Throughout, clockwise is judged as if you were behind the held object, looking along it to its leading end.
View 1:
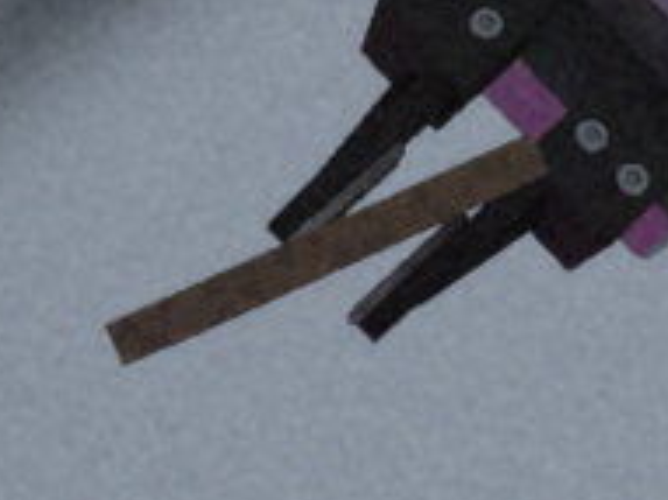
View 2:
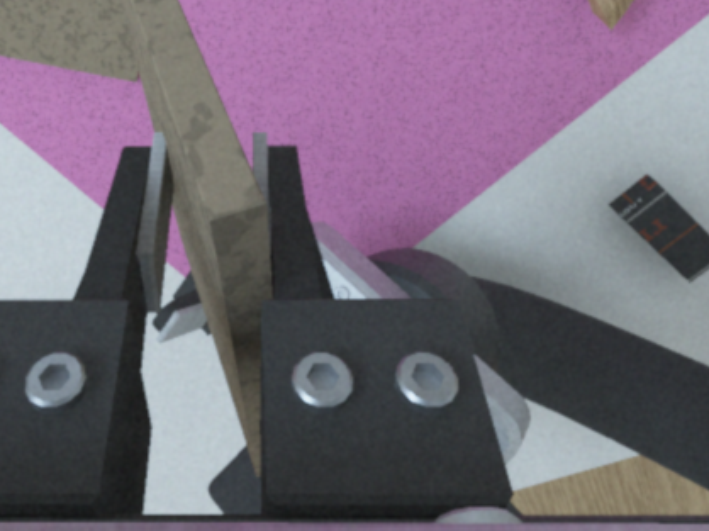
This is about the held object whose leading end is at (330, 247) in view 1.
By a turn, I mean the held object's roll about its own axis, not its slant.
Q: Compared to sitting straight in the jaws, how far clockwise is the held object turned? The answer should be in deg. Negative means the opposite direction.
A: -18

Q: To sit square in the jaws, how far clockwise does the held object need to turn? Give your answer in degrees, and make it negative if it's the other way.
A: +18
